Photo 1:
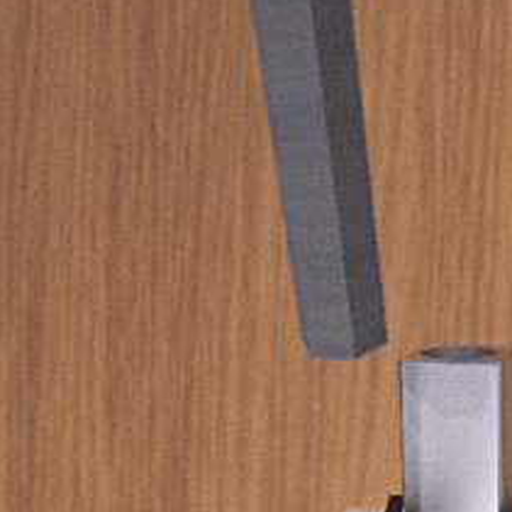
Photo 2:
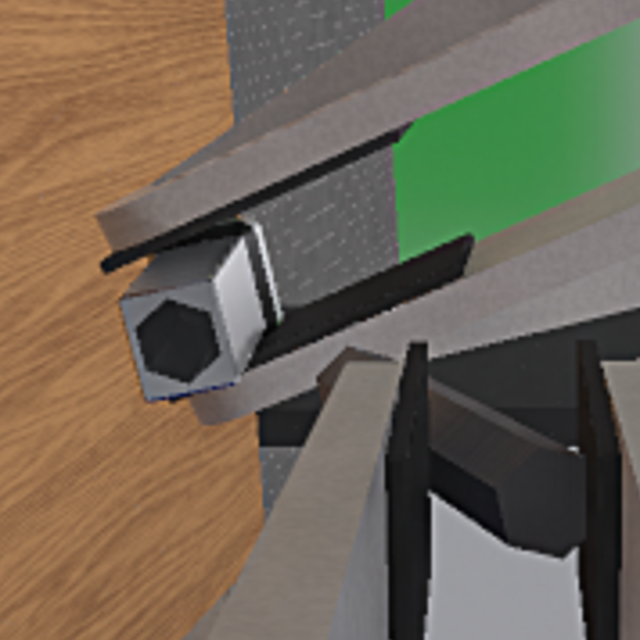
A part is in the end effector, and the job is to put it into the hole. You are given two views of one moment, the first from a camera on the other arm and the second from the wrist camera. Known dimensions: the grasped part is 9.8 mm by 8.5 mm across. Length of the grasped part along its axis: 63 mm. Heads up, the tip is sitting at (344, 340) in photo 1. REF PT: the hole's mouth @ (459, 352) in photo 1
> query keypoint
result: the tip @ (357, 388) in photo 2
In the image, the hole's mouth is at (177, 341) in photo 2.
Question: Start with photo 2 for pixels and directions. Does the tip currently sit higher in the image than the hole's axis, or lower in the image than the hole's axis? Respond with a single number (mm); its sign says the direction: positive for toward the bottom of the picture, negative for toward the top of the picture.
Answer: 4
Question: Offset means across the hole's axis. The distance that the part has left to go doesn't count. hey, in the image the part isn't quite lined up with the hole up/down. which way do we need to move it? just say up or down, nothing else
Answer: up
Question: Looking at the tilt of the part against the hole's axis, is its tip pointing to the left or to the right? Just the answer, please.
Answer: Left
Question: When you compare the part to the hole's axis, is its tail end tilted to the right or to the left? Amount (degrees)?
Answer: Right, 18.0°
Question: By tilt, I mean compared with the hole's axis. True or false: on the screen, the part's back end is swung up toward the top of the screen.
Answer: True
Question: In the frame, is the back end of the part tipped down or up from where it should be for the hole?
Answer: up
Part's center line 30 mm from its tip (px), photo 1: (307, 54)
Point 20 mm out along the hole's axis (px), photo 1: (457, 178)
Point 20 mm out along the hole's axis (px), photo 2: (148, 384)
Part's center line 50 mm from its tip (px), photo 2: (500, 473)
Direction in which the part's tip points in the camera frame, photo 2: [-0.29, -0.19, 0.94]
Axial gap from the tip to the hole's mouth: 4 mm
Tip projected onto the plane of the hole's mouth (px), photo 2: (360, 379)
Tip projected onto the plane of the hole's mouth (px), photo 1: (346, 379)
